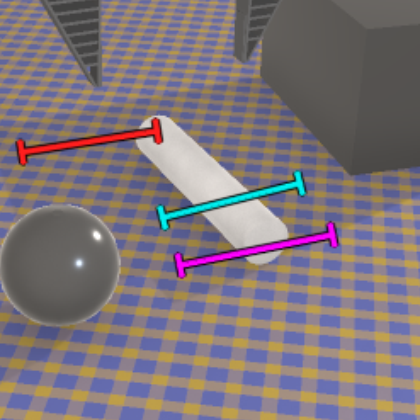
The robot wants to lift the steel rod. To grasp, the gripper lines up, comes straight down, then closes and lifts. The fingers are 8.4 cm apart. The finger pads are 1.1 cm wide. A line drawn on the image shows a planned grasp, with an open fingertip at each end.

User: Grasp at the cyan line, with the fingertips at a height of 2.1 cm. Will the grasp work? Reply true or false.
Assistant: false
